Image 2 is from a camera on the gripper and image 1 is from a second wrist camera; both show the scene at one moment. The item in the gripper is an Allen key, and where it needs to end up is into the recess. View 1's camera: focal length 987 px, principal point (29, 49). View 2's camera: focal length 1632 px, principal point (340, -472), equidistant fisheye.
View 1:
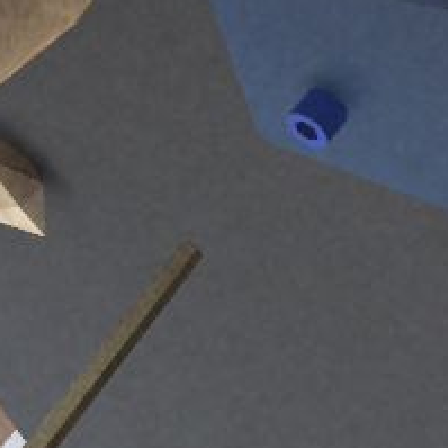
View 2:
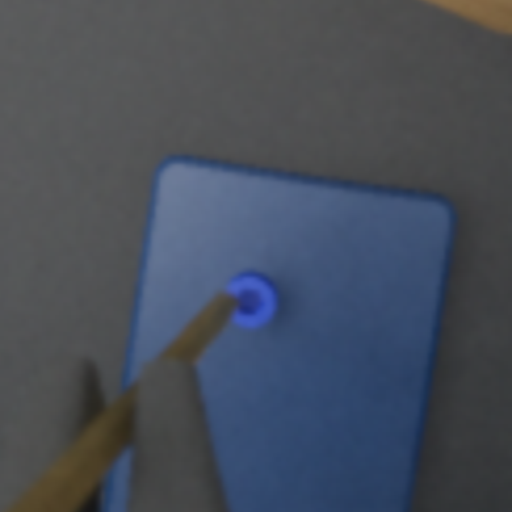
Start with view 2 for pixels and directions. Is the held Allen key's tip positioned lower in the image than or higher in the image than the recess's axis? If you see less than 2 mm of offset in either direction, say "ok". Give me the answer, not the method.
Higher
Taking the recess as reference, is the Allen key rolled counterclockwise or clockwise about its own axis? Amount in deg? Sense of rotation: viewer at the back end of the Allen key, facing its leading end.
8° counterclockwise
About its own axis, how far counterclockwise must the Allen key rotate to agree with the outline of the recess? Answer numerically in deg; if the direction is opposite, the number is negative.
-8
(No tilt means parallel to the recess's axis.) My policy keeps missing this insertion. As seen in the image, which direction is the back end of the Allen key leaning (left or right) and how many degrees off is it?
Left, 4 degrees
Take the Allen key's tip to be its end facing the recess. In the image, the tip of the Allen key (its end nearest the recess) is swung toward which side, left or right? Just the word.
right
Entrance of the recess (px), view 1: (306, 130)
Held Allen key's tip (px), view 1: (193, 247)
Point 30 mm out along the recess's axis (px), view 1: (154, 315)
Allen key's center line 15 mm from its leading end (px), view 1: (114, 349)
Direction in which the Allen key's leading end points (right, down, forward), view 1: [0.64, -0.69, 0.34]
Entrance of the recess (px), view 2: (249, 302)
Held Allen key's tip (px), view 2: (225, 304)
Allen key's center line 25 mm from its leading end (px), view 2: (186, 349)
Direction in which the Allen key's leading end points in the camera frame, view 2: [0.06, 0.31, 0.95]
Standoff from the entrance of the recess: 19.9 mm
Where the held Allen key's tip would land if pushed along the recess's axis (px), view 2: (238, 274)
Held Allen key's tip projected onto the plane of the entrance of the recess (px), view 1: (289, 133)
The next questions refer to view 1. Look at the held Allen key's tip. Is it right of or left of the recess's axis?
Left
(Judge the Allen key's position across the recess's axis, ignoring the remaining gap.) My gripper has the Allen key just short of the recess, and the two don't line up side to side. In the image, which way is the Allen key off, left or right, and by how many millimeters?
Left, 1.4 mm
